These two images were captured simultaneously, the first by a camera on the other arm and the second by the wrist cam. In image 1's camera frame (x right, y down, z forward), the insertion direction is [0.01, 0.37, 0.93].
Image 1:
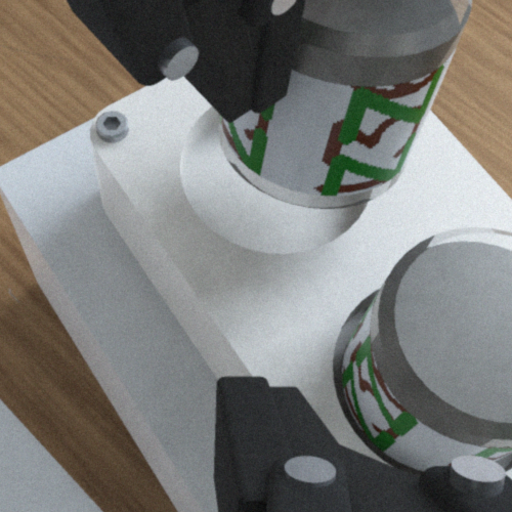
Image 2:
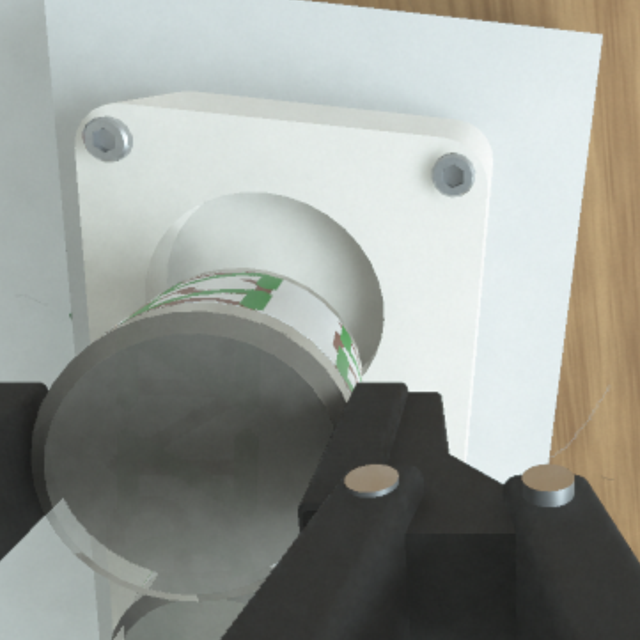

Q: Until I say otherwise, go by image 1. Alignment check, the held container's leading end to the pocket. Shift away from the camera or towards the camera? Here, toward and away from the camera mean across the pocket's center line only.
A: Away
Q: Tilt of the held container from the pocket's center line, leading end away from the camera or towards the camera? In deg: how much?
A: Towards, 12°
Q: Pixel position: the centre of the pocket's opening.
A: [276, 166]
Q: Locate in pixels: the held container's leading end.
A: [310, 144]
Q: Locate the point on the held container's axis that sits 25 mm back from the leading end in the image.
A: [342, 27]
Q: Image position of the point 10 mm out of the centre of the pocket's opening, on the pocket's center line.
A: [282, 138]
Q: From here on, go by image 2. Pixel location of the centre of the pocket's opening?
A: [265, 309]
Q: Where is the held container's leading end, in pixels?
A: [246, 377]
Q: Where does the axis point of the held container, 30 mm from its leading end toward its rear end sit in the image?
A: [206, 451]
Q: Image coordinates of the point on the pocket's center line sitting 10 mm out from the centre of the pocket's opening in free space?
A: [246, 330]
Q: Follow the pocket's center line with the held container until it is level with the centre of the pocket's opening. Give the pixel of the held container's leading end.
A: [273, 343]
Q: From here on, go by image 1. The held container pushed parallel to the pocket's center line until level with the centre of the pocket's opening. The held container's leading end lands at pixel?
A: [299, 185]
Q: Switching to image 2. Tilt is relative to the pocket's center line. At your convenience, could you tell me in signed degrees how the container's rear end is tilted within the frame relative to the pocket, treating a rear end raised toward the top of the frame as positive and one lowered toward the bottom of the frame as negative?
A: +7°
